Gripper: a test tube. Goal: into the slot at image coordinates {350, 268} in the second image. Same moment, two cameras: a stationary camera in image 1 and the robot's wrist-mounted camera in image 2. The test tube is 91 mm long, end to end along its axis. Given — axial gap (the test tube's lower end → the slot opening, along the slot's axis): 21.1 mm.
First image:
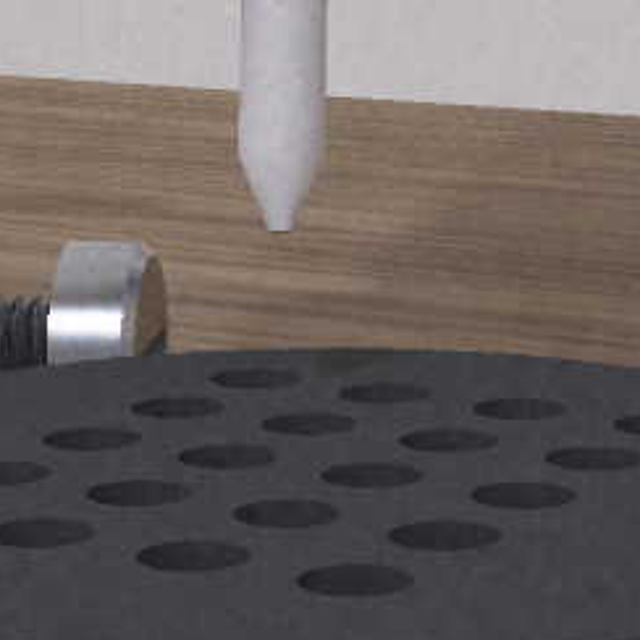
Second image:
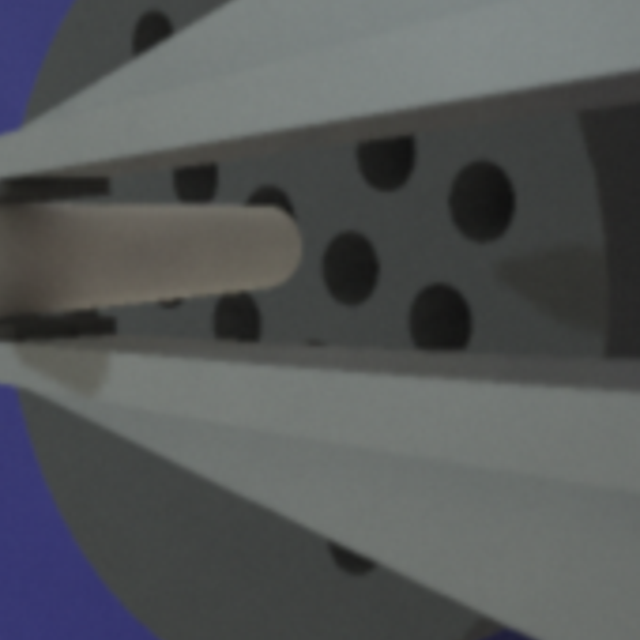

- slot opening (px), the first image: (309, 423)
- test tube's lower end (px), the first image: (280, 232)
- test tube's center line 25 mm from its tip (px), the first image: (284, 22)
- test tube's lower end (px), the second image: (293, 245)
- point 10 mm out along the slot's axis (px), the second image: (306, 271)
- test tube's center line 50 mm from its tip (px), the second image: (93, 255)
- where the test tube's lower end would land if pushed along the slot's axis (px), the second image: (388, 241)
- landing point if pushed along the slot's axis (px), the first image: (282, 409)
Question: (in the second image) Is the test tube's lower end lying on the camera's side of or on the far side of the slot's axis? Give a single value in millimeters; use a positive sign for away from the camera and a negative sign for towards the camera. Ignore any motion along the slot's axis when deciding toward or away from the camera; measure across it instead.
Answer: -7.4
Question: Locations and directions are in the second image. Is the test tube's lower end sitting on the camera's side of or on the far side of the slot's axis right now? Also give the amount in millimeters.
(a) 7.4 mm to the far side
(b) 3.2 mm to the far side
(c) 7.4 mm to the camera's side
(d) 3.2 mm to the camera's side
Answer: c
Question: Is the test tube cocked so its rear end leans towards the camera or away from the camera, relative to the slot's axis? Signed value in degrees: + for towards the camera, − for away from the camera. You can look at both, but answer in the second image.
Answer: 18
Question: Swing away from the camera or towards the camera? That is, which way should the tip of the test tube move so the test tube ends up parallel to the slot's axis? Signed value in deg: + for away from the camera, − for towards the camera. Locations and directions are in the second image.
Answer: -18
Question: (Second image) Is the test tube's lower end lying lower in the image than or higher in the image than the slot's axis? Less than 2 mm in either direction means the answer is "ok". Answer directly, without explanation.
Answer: higher
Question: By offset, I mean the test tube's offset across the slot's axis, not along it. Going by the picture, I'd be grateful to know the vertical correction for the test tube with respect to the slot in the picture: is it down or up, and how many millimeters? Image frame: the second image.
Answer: Down, 3.6 mm
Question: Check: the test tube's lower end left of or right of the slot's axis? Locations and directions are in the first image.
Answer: left
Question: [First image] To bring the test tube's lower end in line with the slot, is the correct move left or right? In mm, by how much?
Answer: right, 3.2 mm
